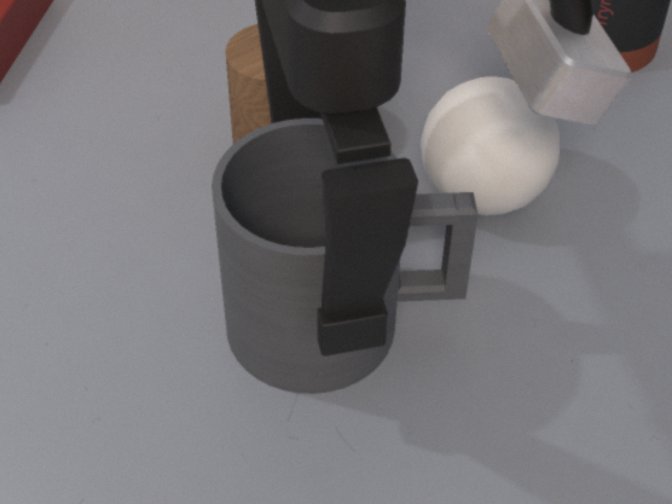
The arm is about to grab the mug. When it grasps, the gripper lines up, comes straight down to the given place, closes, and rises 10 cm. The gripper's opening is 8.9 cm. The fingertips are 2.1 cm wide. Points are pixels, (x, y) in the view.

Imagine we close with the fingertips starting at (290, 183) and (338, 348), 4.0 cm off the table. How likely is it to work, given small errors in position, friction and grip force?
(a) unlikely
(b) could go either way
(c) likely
c
